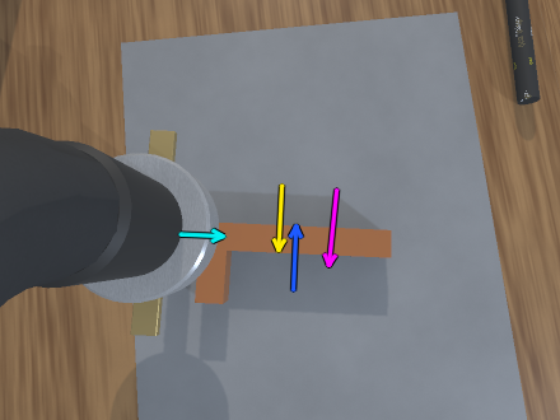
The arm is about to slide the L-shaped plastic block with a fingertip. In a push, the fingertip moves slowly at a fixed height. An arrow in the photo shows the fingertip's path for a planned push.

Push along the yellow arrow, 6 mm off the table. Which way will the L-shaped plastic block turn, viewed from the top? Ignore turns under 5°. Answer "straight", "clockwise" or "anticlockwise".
straight
